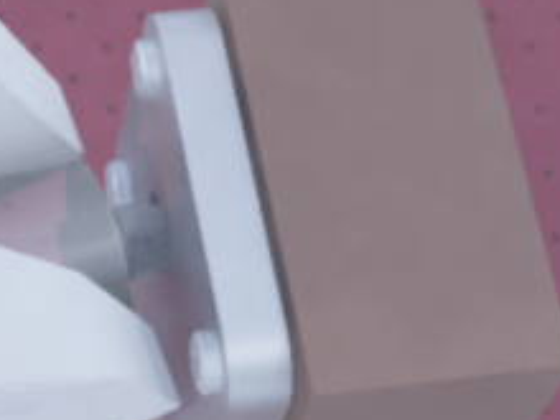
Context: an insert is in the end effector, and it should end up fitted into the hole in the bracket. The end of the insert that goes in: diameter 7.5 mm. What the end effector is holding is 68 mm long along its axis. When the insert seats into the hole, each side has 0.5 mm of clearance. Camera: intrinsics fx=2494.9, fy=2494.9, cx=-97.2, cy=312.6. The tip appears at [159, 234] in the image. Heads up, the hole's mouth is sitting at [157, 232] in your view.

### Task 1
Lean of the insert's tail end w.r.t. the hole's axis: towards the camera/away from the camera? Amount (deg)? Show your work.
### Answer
Tip at [159, 234]
10 mm back along its center line: [64, 259]
If it were straight, that would be at [60, 245]
The difference has a component of 1.3 px towards the camera
At about 1.5 px/mm, that's 1.3 / 1.5 = 0.9 mm
Its tail end leans asin(0.9 / 10) = 5° that way, so its tip points away from the camera
Final answer: 5° towards

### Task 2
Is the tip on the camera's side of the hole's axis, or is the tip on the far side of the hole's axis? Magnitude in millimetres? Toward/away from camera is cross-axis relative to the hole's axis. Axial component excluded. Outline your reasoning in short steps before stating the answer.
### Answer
Tip at [159, 234], hole at [157, 232]
Gap along the axis ≈ 0.6 mm
Pushed straight in, it lands at [165, 233]
Its miss has a component of 8.0 px towards the camera
Scale that way ≈ 1.88 px/mm
Offset = 8.0 / 1.88 = 4.3 mm
Final answer: 4.3 mm to the camera's side

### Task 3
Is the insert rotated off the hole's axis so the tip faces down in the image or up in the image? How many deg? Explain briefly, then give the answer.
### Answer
Tip at [159, 234]
10 mm back along its center line: [64, 259]
If it were straight, that would be at [60, 245]
The difference has a component of 14.4 px down in the image
At about 10.14 px/mm, that's 14.4 / 10.14 = 1.4 mm
Its tail end leans asin(1.4 / 10) = 8° that way, so its tip points up in the image
Final answer: 8° up
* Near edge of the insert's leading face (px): [167, 232]
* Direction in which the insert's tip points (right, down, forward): [0.95, -0.26, 0.16]
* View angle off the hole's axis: 79°
